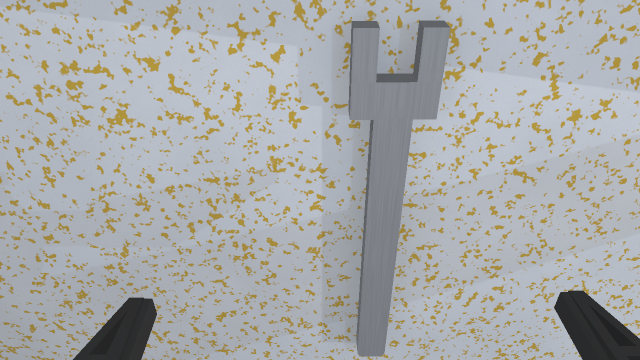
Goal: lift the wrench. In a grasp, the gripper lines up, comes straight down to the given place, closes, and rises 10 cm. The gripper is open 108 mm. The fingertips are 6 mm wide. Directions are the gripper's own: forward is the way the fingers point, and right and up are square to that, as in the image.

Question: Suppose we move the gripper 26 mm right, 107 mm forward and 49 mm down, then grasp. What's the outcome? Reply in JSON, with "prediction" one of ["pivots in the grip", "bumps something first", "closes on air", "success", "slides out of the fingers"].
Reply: {"prediction": "success"}

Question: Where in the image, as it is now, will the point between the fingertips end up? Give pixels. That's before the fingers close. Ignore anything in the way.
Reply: (386, 206)
